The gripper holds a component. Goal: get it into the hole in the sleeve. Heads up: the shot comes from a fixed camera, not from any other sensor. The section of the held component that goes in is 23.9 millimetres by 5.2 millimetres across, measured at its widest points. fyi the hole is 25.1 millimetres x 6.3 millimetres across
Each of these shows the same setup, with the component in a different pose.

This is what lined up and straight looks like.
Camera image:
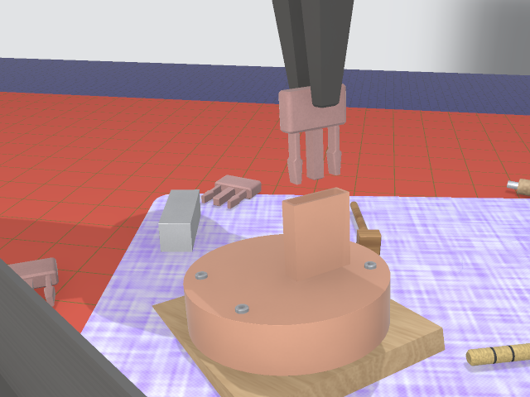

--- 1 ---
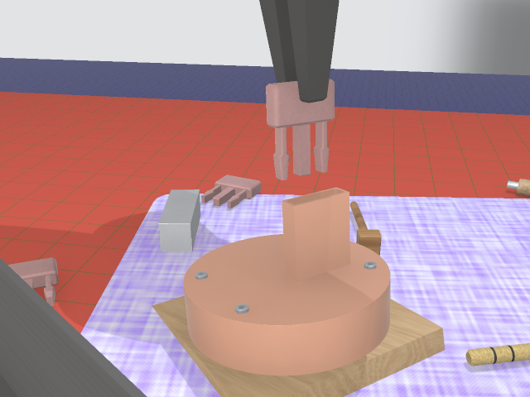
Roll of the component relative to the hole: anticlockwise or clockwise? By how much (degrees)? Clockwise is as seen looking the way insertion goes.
0.0 degrees
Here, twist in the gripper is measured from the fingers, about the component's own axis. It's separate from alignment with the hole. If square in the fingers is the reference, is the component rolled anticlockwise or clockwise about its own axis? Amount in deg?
0.0 degrees
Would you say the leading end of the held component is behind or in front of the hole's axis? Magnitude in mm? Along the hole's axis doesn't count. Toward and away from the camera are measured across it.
in front, 3.3 mm
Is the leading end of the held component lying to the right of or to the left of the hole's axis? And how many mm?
left, 5.3 mm
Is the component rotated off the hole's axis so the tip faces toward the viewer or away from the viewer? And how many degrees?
toward, 1.2 degrees
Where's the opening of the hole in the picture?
(316,196)
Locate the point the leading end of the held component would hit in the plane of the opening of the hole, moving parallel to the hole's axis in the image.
(302,199)

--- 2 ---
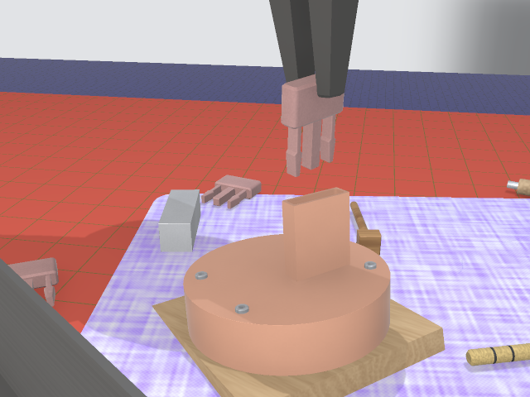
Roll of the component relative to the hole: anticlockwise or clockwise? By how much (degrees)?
anticlockwise, 11.1 degrees
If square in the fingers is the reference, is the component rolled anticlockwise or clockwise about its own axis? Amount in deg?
clockwise, 0.9 degrees
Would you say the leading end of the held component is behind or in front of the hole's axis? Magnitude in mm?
in front, 1.2 mm
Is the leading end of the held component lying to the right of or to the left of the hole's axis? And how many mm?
left, 1.9 mm
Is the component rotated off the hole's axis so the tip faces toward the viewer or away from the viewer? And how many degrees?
away, 11.0 degrees
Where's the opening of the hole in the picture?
(316,196)
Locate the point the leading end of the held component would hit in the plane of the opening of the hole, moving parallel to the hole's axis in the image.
(311,197)

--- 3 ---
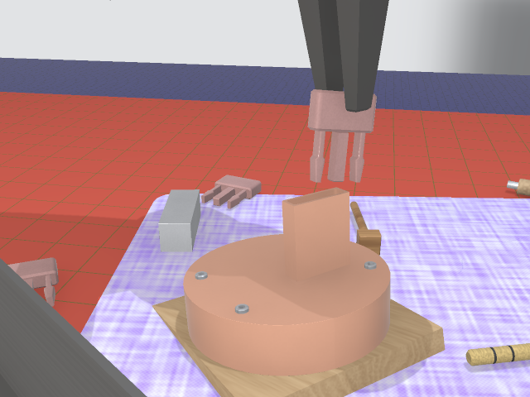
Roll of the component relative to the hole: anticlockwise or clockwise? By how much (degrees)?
clockwise, 6.1 degrees
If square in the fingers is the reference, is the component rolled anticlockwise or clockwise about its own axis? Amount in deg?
clockwise, 12.6 degrees
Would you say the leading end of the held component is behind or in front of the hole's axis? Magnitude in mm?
behind, 5.8 mm
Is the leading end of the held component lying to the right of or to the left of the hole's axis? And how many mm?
right, 8.1 mm
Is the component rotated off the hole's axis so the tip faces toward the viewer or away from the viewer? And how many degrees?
toward, 7.9 degrees
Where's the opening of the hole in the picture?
(316,196)
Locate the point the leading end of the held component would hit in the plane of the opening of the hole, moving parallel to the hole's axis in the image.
(335,191)

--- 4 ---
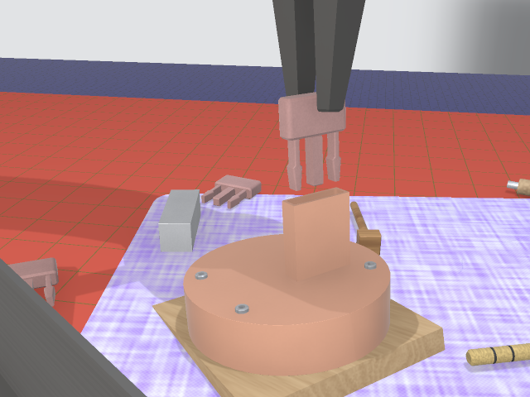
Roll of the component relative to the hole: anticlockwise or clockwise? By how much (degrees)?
0.0 degrees
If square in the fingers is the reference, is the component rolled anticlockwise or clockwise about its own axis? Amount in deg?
clockwise, 11.8 degrees
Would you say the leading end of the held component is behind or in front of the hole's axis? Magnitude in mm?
behind, 0.1 mm
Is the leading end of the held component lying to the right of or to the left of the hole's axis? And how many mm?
left, 0.3 mm
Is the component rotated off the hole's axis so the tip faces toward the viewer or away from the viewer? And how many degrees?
0.0 degrees
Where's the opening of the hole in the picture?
(316,196)
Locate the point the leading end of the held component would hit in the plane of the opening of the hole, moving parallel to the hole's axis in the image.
(315,196)

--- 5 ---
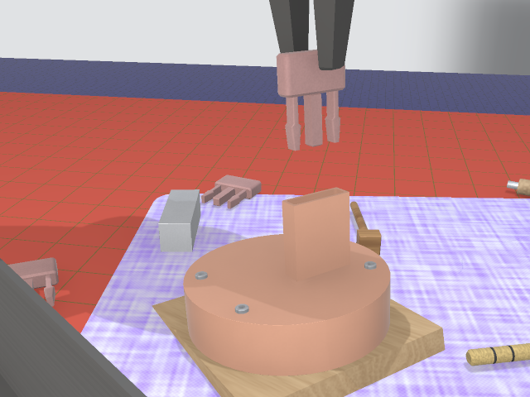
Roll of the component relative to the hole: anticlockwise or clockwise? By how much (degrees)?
0.0 degrees
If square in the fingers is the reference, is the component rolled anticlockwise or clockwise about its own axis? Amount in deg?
clockwise, 18.7 degrees
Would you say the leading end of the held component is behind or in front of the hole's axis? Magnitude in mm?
behind, 0.3 mm
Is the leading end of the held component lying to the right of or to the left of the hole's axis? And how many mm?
left, 0.2 mm
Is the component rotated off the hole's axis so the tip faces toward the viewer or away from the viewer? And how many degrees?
toward, 0.1 degrees
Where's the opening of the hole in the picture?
(316,196)
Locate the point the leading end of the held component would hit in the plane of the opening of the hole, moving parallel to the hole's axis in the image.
(315,196)

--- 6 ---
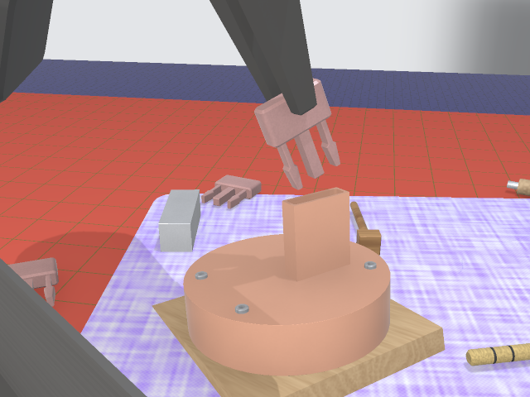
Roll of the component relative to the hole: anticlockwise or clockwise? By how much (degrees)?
clockwise, 3.7 degrees
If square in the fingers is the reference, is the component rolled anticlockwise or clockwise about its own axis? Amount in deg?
clockwise, 3.7 degrees
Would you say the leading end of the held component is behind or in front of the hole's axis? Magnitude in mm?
behind, 0.3 mm
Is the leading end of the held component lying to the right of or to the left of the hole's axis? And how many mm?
right, 0.5 mm
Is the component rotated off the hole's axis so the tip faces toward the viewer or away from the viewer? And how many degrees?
away, 11.7 degrees
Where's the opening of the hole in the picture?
(316,196)
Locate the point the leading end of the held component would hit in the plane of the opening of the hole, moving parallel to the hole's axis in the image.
(317,196)

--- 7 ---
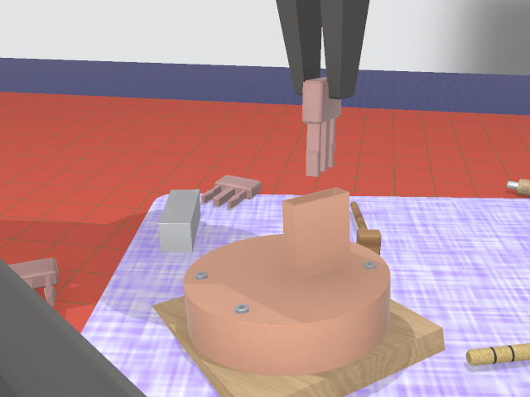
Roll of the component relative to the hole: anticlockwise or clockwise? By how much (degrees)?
anticlockwise, 36.0 degrees
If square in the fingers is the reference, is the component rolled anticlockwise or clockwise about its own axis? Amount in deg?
anticlockwise, 26.0 degrees
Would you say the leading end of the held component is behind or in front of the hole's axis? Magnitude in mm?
behind, 1.4 mm
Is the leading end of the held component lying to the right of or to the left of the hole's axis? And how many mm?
right, 2.0 mm
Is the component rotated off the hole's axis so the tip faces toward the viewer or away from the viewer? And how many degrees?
toward, 3.3 degrees
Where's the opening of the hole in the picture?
(316,196)
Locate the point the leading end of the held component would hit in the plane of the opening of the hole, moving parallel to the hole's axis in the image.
(321,195)
